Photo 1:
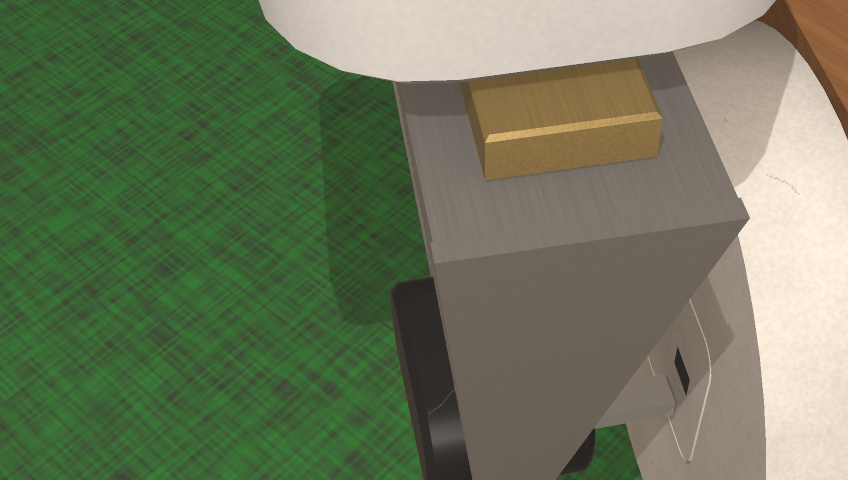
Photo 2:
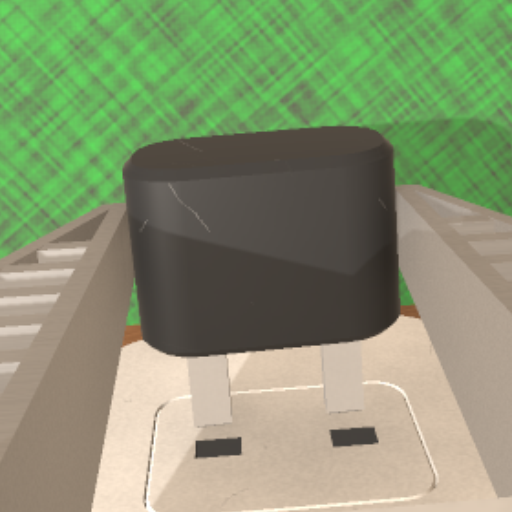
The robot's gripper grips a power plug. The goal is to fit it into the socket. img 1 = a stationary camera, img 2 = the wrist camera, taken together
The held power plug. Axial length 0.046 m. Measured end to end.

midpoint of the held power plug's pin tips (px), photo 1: (653, 345)
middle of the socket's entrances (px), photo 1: (664, 322)
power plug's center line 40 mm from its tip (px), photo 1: (442, 381)
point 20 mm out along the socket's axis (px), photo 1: (557, 338)
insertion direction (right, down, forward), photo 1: [0.99, -0.14, 0.07]
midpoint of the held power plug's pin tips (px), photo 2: (279, 414)
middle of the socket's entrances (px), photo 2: (286, 442)
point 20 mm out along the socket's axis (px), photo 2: (280, 328)
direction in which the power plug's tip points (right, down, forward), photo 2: [0.07, 0.97, 0.25]
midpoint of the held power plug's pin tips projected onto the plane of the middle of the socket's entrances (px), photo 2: (279, 423)
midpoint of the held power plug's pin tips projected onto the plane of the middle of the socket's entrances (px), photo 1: (662, 344)
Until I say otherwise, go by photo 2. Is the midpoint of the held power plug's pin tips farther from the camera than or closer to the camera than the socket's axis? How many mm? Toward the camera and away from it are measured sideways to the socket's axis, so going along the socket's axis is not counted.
farther, 5.7 mm
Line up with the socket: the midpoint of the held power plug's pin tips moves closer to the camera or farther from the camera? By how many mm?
closer, 5.7 mm
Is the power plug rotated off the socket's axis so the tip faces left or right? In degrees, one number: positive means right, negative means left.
1
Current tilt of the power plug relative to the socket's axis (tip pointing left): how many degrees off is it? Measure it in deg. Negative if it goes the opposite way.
-1
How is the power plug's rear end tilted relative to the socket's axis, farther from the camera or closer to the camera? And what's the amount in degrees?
0 degrees
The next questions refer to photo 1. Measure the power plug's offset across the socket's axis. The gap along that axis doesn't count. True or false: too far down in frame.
True
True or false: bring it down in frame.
False
